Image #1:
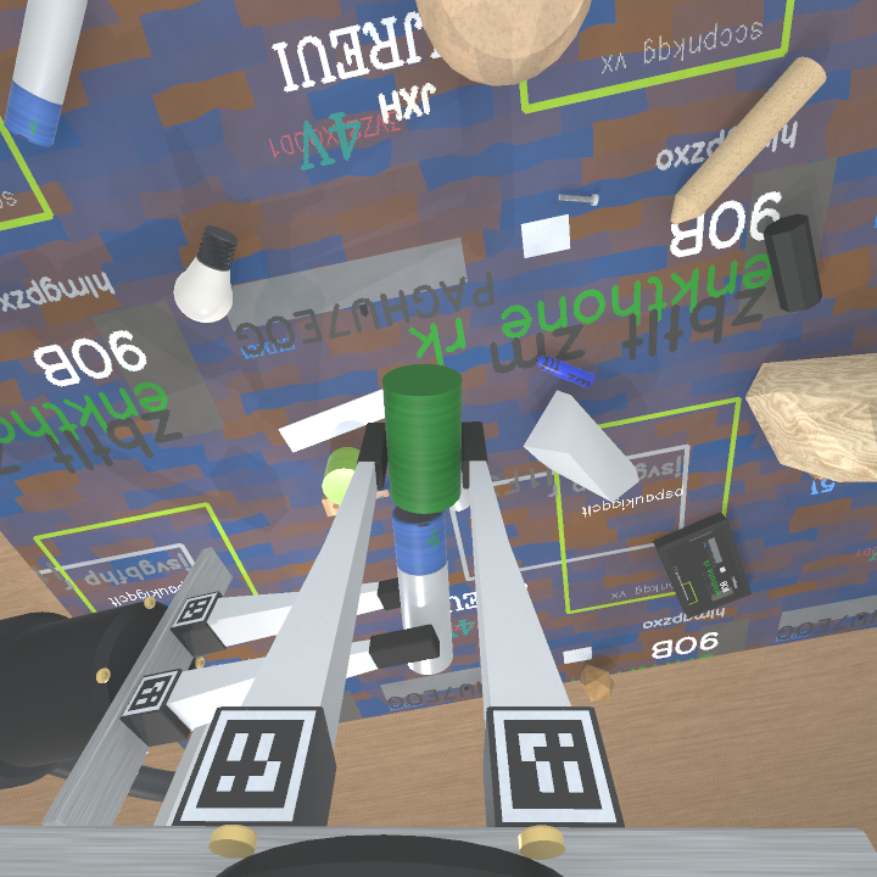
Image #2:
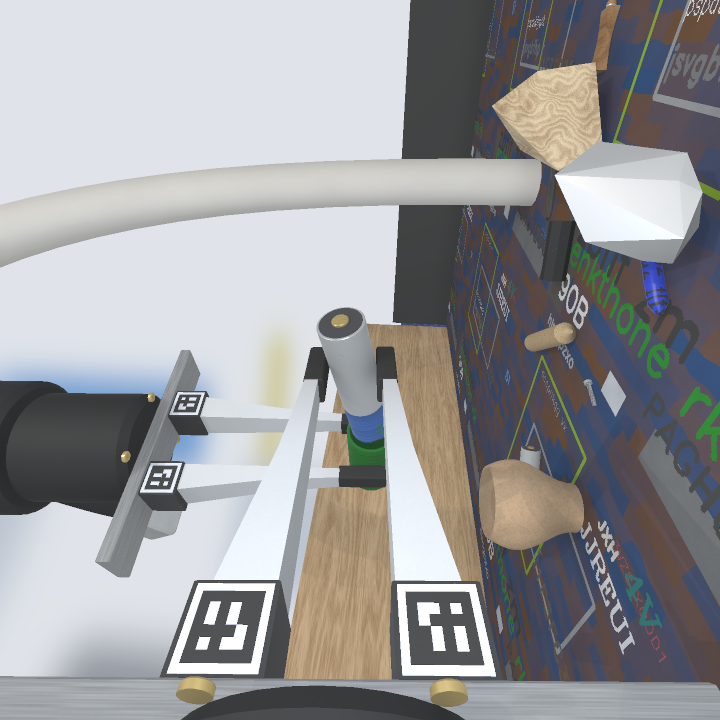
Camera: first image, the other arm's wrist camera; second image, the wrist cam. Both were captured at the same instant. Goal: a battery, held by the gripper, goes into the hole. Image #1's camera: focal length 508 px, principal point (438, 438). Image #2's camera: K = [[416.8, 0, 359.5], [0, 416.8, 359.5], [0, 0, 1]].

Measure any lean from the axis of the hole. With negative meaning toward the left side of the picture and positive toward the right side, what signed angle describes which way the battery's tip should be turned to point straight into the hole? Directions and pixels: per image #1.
+2°

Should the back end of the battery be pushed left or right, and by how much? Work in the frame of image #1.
Left, 2°

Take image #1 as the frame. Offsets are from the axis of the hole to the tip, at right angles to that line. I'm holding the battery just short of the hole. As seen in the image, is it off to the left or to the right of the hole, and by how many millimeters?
To the left, 2.9 mm

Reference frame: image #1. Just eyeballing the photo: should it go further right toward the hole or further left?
It should go further right.

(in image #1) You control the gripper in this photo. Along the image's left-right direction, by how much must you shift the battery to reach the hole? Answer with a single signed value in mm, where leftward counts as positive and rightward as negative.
-2.9 mm

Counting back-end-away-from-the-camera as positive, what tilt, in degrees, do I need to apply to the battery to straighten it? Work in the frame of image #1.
10 degrees

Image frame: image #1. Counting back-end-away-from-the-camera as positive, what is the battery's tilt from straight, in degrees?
-10 degrees
